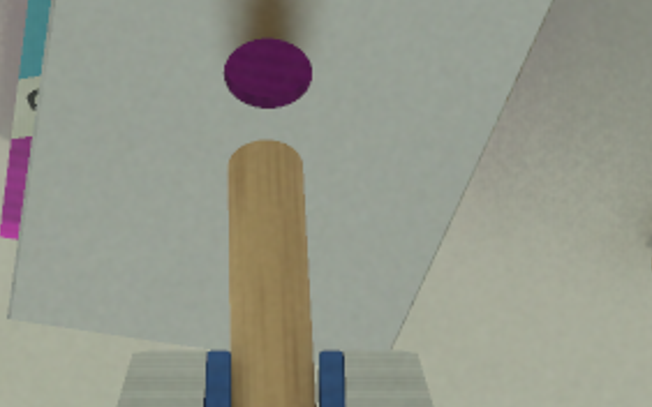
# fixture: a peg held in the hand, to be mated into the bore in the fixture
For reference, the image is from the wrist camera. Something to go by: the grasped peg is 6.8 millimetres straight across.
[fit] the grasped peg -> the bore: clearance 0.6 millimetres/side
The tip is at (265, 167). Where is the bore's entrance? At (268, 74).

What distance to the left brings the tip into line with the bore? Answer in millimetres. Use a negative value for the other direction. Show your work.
Tip at (265, 167), bore at (268, 74)
Gap along the axis ≈ 6.7 mm
Pushed straight in, it lands at (265, 117)
Its miss has a component of 2.1 px to the left
Scale that way ≈ 10.93 px/mm
Offset = 2.1 / 10.93 = 0.2 mm
Answer: -0.2

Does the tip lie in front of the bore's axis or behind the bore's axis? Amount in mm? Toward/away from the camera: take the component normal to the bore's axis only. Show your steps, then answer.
Tip at (265, 167), bore at (268, 74)
Gap along the axis ≈ 6.7 mm
Pushed straight in, it lands at (265, 117)
Its miss has a component of 43.4 px away from the viewer
Scale that way ≈ 8.51 px/mm
Offset = 43.4 / 8.51 = 5.1 mm
Answer: behind, 5.1 mm

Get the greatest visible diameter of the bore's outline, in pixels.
89 px

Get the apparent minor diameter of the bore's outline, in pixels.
70 px

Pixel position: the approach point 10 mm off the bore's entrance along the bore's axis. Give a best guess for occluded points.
(267, 150)
